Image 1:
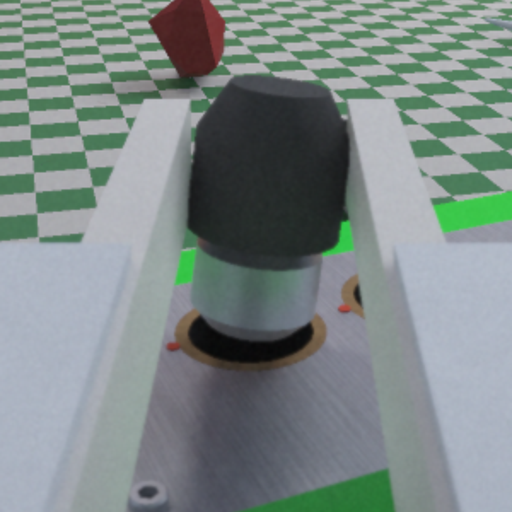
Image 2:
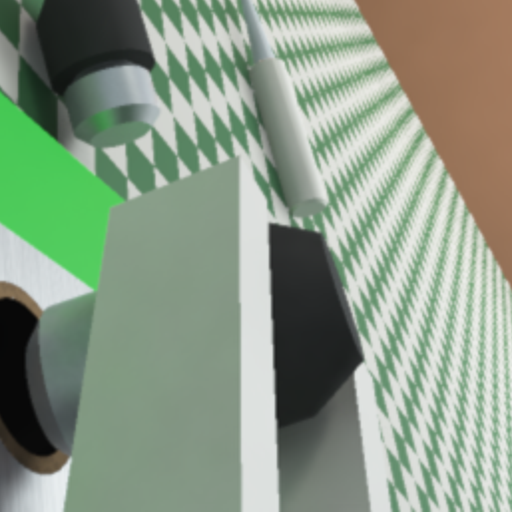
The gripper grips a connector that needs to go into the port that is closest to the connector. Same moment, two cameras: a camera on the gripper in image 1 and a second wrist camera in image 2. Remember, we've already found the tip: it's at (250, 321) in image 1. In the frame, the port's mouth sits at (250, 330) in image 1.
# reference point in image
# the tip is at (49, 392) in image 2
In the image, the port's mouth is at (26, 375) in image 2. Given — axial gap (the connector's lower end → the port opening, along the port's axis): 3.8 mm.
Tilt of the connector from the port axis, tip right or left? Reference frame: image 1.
left
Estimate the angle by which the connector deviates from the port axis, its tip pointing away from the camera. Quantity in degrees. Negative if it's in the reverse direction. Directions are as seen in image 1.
-5
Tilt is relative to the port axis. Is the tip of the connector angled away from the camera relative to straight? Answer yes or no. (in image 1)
no
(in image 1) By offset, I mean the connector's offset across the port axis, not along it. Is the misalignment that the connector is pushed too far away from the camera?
No
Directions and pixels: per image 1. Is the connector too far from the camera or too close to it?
Too close to the camera, by 4.3 mm.
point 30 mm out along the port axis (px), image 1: (249, 140)
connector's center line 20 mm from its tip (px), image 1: (267, 188)
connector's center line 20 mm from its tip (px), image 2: (215, 338)
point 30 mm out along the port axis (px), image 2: (256, 287)
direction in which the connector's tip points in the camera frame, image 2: [-0.94, 0.33, 0.07]
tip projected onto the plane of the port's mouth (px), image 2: (21, 403)
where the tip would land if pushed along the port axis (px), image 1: (250, 345)
